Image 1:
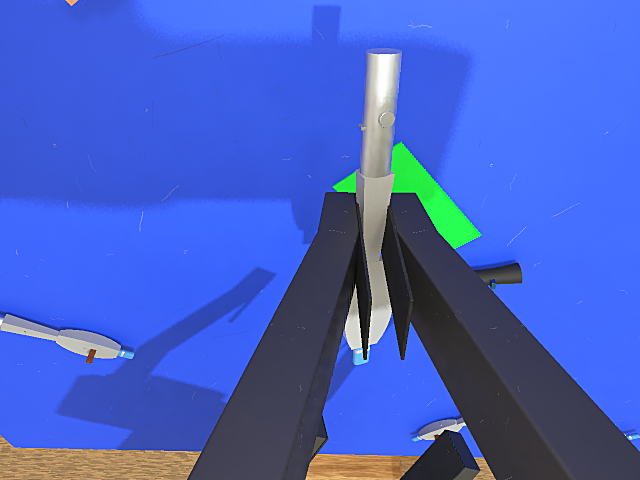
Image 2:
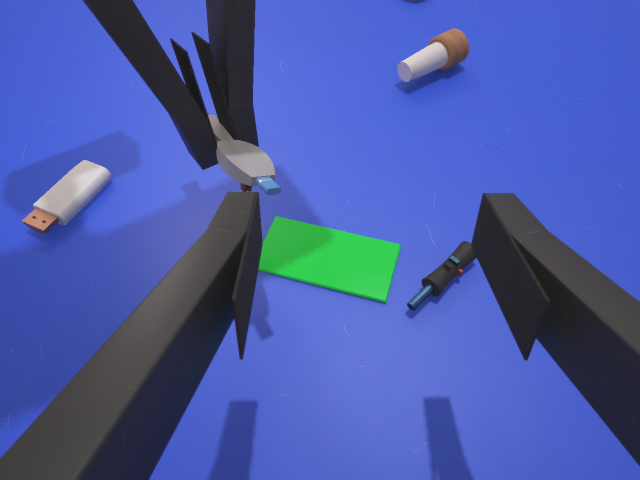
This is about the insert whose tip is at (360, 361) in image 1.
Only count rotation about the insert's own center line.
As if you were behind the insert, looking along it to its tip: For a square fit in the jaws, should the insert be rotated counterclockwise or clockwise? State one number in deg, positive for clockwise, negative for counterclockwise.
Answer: 20

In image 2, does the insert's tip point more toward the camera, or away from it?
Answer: toward

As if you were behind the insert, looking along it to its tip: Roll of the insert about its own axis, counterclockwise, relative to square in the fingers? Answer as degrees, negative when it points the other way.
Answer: 20
